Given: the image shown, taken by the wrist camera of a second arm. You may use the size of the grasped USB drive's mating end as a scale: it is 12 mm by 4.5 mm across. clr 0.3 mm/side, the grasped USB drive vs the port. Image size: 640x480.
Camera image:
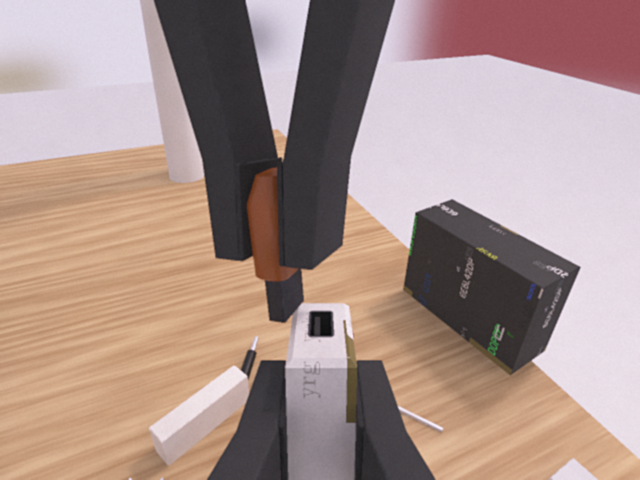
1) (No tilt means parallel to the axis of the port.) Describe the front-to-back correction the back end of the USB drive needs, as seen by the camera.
Leaning away from the camera
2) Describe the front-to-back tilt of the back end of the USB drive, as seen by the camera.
Leaning toward the camera
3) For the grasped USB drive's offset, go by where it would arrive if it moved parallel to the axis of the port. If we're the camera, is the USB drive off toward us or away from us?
away from us
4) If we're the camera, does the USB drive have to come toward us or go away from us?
toward us
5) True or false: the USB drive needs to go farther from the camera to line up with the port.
False
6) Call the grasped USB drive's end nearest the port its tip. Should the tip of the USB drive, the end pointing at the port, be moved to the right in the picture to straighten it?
No
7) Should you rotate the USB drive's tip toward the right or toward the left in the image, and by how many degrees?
Toward the left, 4°
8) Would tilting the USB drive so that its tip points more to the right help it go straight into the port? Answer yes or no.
no
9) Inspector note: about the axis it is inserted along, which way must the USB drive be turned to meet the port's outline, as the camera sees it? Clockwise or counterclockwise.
counterclockwise
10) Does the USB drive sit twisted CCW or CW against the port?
It sits twisted 21° CW.
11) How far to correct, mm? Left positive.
-8 mm
